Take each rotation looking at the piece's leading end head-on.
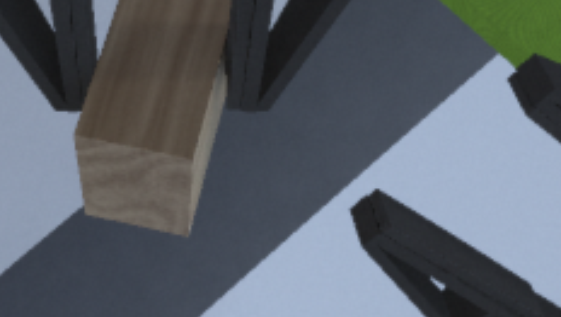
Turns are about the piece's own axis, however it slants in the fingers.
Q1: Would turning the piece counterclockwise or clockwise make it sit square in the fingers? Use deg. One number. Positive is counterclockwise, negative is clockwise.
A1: -14

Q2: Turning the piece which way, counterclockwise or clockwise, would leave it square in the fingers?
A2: Clockwise
